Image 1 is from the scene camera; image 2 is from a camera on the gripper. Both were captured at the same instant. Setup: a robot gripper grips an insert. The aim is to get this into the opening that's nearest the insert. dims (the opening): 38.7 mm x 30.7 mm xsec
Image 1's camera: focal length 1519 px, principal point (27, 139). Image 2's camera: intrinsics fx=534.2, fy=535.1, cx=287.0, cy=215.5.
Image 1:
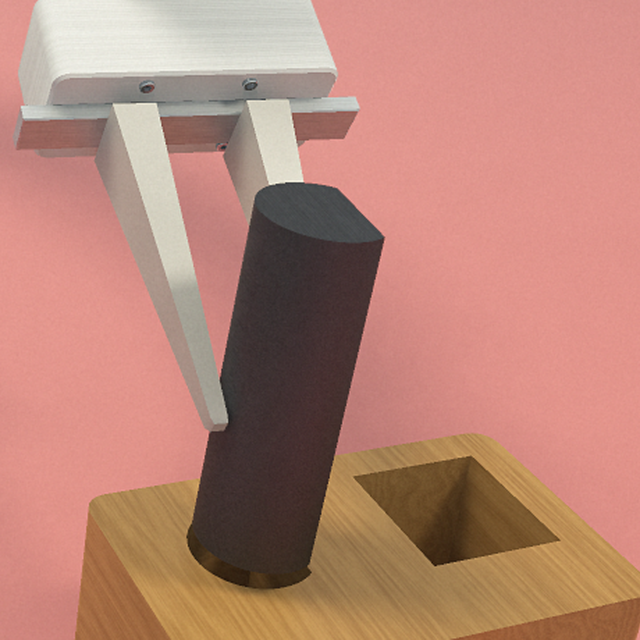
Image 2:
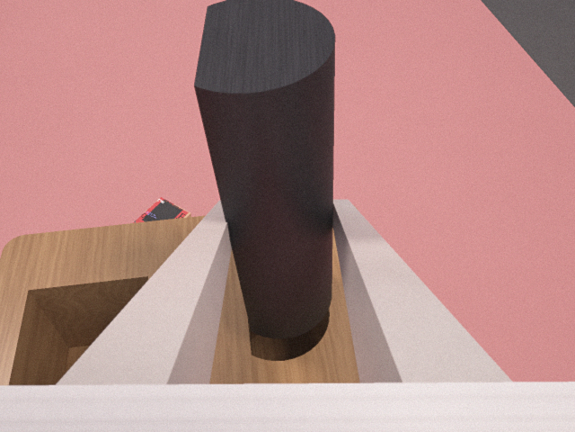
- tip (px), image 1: (255, 532)
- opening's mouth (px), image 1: (251, 545)
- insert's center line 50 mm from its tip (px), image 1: (286, 385)
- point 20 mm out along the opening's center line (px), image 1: (260, 489)
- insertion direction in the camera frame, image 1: [-0.07, 0.92, 0.39]
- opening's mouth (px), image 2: (277, 312)
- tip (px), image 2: (281, 292)
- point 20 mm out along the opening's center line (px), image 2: (276, 282)
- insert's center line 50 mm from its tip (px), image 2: (269, 202)
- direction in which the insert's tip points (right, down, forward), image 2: [0.06, 0.64, 0.77]
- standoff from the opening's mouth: 8 mm
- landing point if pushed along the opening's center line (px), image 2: (281, 303)
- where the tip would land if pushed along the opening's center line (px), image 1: (252, 554)
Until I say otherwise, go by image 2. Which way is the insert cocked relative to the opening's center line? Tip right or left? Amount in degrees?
right, 3°
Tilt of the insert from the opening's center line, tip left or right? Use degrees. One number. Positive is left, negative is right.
-3
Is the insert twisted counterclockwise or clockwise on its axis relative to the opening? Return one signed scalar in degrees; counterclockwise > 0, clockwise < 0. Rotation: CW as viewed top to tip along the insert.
-7
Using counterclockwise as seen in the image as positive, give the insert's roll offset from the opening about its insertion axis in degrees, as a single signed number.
-7
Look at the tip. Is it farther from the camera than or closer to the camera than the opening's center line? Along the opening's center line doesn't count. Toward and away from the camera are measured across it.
farther
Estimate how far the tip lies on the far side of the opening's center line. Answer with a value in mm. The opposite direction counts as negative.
4
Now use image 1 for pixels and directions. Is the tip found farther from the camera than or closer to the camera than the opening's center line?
closer
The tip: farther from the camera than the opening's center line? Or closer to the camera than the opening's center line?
closer
